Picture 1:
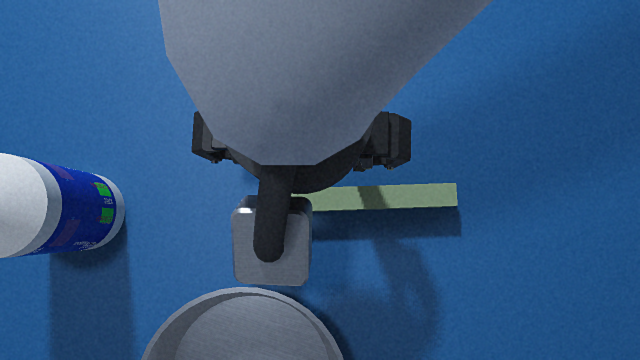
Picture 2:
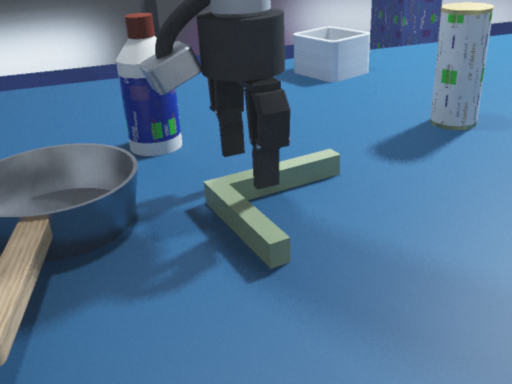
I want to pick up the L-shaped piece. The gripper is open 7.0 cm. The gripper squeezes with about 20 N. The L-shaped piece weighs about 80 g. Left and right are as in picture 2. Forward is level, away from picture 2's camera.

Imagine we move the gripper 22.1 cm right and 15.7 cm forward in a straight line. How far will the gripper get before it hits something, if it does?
About 23.8 cm
